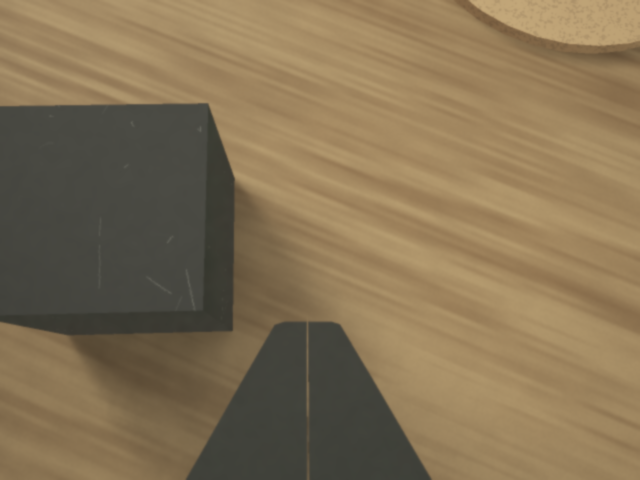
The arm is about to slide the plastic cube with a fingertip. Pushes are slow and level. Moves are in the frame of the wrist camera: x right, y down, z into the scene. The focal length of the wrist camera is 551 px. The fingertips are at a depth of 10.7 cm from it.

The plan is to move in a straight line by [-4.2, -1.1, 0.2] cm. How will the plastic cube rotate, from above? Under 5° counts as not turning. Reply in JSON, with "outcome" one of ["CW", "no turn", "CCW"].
{"outcome": "CW"}

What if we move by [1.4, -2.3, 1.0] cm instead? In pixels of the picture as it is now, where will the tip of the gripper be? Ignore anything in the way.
[374, 212]

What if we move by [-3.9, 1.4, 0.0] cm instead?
[106, 400]

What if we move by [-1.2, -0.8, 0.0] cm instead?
[246, 291]
